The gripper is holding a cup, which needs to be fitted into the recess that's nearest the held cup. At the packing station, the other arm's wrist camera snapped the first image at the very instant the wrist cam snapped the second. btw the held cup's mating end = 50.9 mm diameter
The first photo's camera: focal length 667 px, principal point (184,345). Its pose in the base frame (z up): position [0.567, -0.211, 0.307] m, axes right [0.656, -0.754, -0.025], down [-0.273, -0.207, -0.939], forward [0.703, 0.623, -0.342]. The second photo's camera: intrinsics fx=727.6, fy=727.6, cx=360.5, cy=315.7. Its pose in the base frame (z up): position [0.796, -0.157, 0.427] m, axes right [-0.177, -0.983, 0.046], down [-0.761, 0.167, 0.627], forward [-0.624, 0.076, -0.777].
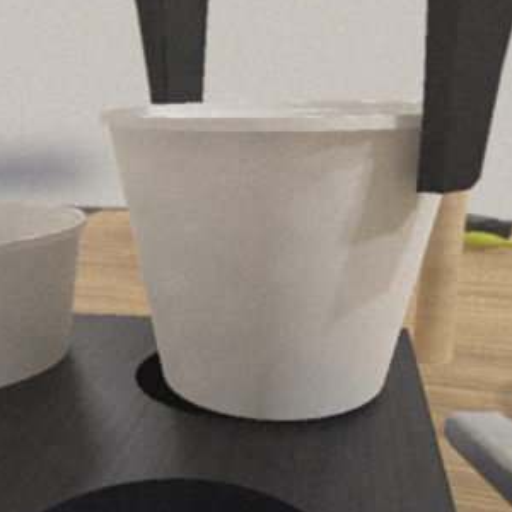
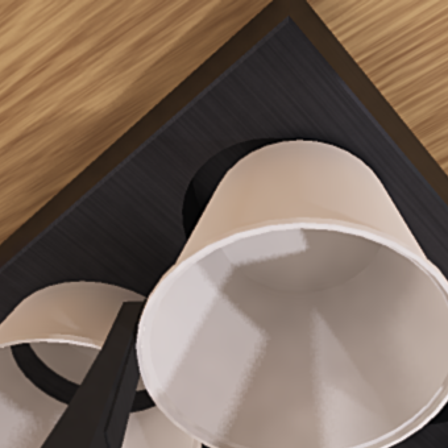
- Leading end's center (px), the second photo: (301,222)
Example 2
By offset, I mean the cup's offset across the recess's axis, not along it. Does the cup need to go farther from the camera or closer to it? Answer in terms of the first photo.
Farther from the camera, by 4.1 mm.
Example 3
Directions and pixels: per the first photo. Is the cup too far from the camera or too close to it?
Too close to the camera, by 4.1 mm.
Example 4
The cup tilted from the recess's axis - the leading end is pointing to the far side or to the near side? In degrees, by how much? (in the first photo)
Far side, 2°
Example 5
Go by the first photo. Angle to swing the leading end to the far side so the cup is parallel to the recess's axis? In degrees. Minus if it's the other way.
-2
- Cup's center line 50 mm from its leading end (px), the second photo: (304,338)
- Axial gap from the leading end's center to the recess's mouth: 2.4 mm
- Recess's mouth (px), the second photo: (276,223)
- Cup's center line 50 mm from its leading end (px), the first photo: (279,148)
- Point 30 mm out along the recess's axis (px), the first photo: (245,249)
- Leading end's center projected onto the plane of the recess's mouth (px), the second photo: (301,218)
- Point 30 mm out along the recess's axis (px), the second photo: (270,285)
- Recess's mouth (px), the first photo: (244,371)
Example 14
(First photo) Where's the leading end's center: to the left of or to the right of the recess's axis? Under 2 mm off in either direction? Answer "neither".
Right
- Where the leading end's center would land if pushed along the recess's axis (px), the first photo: (271,378)
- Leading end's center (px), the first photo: (271,368)
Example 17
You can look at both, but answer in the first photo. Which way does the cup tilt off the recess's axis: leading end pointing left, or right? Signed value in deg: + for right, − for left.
-1
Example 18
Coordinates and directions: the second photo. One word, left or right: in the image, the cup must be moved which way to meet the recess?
left
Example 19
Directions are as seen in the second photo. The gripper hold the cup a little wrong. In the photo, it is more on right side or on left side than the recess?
Right side
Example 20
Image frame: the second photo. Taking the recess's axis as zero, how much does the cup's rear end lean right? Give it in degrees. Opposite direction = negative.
2
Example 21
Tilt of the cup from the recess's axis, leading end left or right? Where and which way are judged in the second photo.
Left
